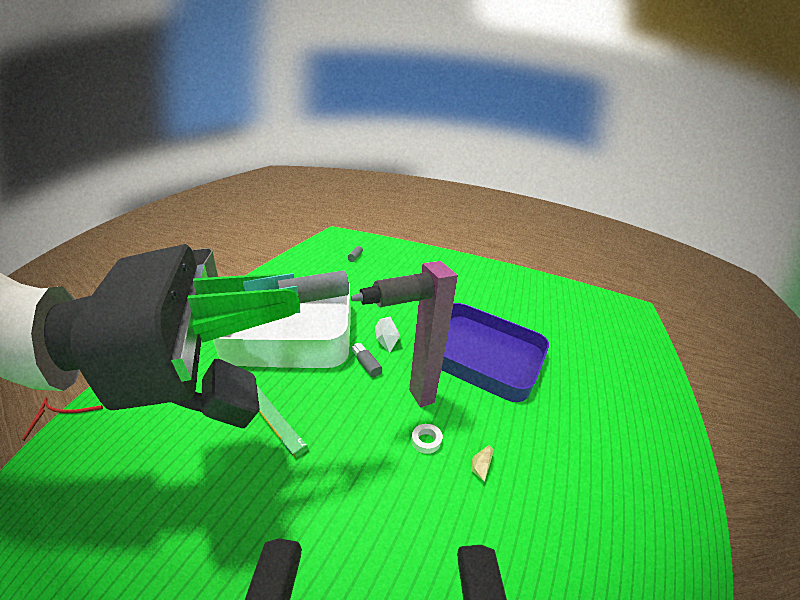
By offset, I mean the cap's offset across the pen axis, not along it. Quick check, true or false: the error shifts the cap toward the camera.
True

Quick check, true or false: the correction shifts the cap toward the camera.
False

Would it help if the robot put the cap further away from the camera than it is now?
Yes

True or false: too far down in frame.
False

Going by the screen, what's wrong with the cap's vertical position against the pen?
It's high
